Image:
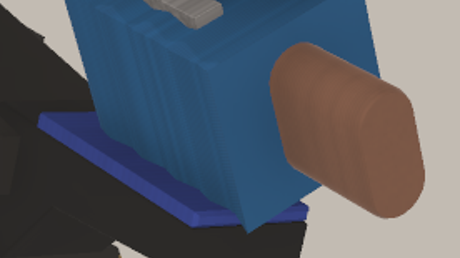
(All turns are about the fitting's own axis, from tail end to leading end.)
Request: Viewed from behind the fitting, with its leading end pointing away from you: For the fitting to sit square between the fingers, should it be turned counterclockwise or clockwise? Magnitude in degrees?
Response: counterclockwise, 30 degrees

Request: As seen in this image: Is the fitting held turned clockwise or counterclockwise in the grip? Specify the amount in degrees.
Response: counterclockwise, 30 degrees
